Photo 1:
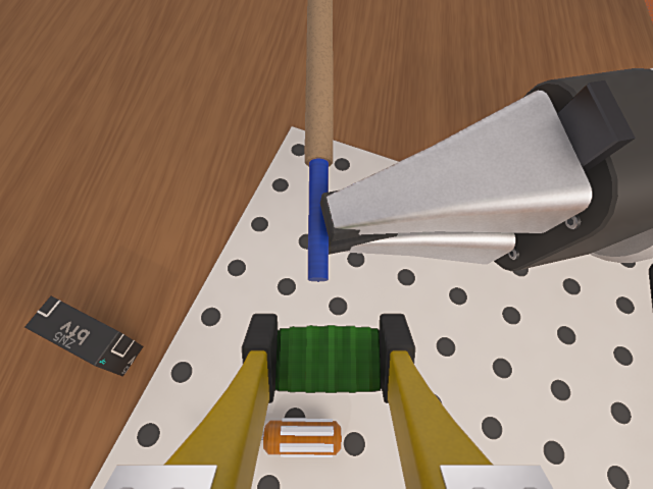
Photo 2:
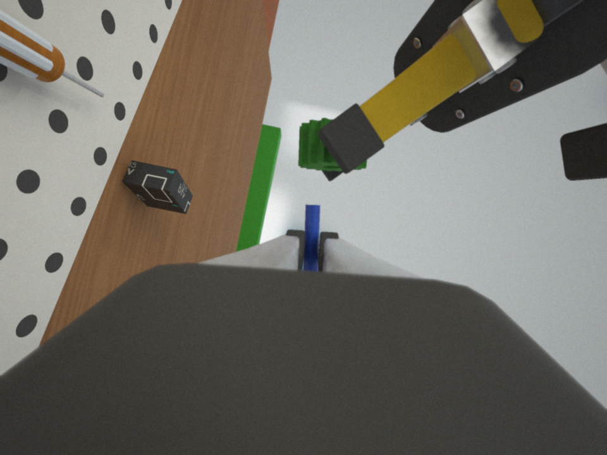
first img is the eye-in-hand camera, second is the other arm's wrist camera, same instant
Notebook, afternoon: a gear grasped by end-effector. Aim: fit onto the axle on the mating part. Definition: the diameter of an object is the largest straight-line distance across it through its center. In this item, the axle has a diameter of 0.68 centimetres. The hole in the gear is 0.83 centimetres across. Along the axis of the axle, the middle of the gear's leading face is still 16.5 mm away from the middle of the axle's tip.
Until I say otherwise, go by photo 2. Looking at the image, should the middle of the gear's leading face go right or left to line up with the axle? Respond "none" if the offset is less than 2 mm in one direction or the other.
Left

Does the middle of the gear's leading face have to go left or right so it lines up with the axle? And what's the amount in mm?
8 mm left

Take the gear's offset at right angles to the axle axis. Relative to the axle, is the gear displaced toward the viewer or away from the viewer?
Toward the viewer

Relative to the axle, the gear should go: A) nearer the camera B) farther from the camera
B

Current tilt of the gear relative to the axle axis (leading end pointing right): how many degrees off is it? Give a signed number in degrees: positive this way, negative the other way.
0
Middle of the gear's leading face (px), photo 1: [328, 330]
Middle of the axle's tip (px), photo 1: [317, 279]
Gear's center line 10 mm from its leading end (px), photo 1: [328, 365]
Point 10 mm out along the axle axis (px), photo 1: [317, 311]
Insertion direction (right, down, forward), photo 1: [0.00, -0.96, 0.29]
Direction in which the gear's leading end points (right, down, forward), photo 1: [0.00, -0.96, 0.29]
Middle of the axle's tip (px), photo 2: [312, 204]
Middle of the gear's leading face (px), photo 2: [332, 167]
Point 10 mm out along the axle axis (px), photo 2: [313, 182]
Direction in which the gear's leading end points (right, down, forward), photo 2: [-0.03, 0.99, 0.10]
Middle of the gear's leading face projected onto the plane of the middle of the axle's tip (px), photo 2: [330, 205]
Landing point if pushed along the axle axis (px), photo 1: [328, 274]

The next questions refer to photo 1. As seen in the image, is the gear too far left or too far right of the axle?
Too far right

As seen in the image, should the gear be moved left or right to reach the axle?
Left
